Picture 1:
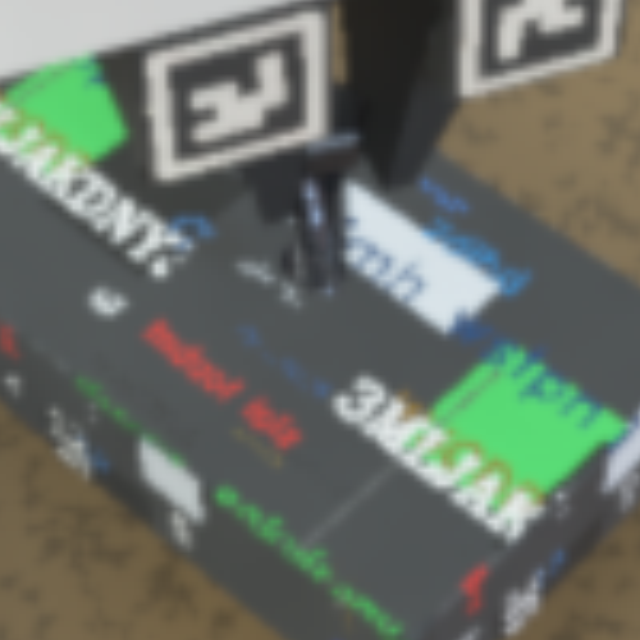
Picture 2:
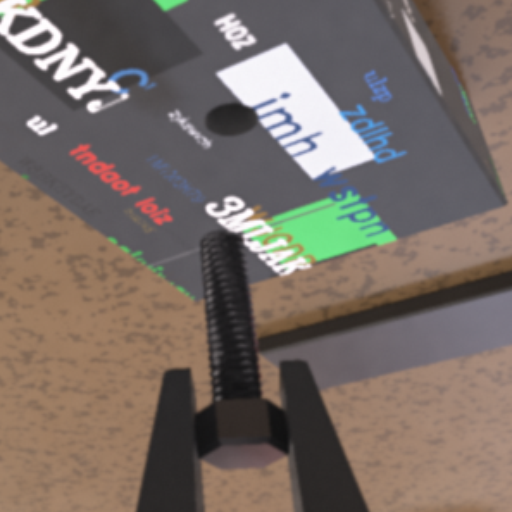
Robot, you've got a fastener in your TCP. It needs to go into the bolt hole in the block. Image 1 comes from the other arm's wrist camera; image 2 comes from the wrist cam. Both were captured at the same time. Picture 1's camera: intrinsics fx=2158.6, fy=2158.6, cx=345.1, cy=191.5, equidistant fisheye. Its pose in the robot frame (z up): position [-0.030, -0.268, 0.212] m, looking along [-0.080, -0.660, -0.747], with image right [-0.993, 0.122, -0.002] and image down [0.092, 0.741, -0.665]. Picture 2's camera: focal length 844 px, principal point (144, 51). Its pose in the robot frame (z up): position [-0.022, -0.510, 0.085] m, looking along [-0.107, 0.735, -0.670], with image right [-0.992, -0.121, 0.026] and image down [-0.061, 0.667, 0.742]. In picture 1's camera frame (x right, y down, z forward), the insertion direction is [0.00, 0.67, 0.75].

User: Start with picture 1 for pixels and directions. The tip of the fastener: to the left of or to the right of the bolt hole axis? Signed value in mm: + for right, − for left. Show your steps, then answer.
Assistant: Tip at (321, 276), bolt hole at (311, 261)
Gap along the axis ≈ 10.8 mm
Pushed straight in, it lands at (322, 337)
Its miss has a component of 9.7 px right
Scale that way ≈ 8.78 px/mm
Offset = 9.7 / 8.78 = 1.1 mm
Answer: 1.1
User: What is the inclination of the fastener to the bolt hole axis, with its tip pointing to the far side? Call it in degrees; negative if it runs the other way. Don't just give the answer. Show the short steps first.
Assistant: If it were straight, the fastener would be seen about 39° from end-on
It's seen about 39° from end-on
Its back end leans 39 - 39 = 0°
Answer: 0
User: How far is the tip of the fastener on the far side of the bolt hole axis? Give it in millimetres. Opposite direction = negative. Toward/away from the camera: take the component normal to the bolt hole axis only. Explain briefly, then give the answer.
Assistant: Picture 1: tip at (321, 276), bolt hole at (311, 261)
Picture 2: tip at (222, 240), bolt hole at (231, 119)
Let g be the gap along the axis, d the offset away from picture 1's camera, and s the offset to the right in picture 1
s ≈ 1.1 mm
In picture 1 it looks -1.6 mm out along the axis: 0.64 g + 0.77 d = -1.6
In picture 2 it looks 15.1 mm out along the axis: 0.8 g - 0.56 d + 0.22 s = 15.1
Solving: g = 10.8 mm, d = -11.1 mm
Answer: -11.1
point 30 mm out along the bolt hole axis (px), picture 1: (307, 78)
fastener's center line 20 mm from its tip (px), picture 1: (319, 150)
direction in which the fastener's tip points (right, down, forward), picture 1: [0.00, 0.67, 0.75]
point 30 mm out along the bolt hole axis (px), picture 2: (259, 352)
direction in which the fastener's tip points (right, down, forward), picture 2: [-0.03, -0.74, 0.67]
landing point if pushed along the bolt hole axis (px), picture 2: (215, 169)
